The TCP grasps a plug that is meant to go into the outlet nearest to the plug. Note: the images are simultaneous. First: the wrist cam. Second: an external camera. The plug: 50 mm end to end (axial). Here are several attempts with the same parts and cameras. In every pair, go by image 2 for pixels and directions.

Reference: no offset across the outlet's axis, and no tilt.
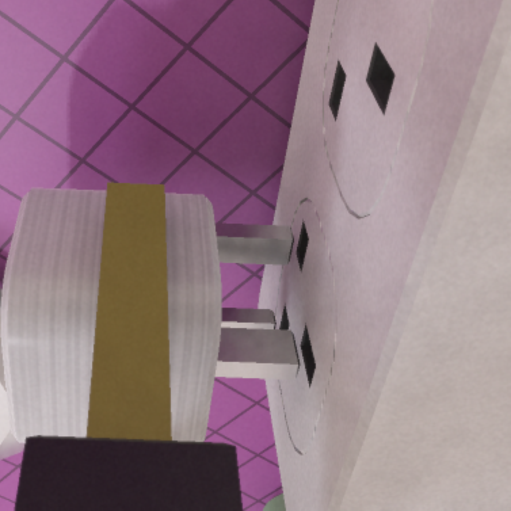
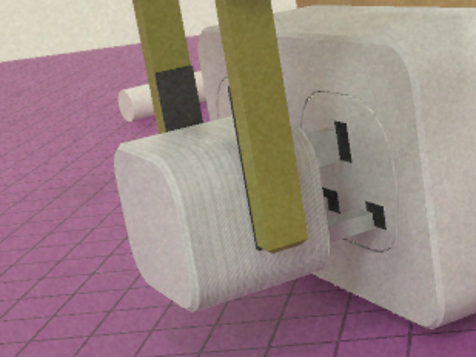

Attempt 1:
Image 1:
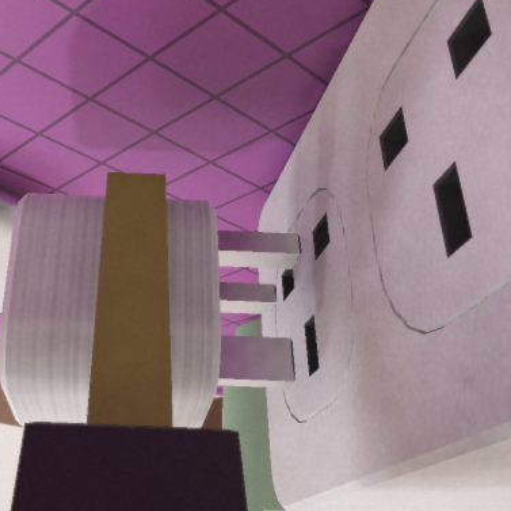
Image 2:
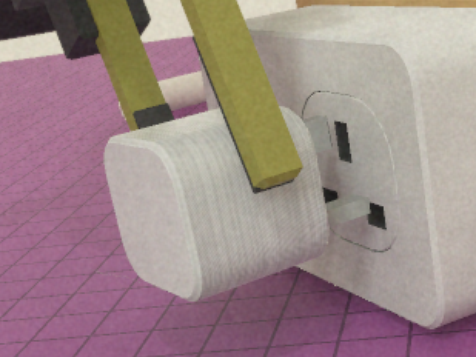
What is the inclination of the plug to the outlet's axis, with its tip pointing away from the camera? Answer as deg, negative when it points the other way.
+3
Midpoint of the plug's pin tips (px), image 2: (331, 161)
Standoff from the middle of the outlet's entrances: 3.9 mm

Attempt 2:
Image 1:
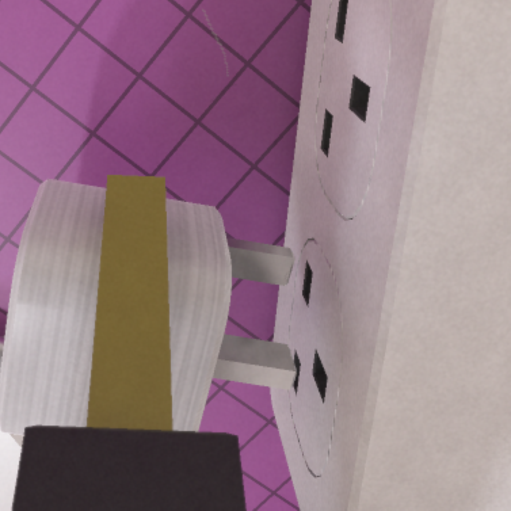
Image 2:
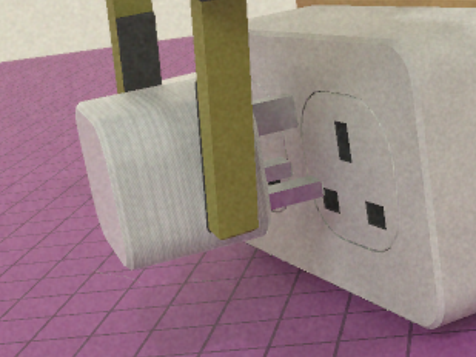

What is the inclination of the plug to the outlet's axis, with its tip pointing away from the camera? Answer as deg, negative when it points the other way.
-8
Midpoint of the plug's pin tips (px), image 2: (298, 139)
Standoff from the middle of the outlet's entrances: 8.0 mm
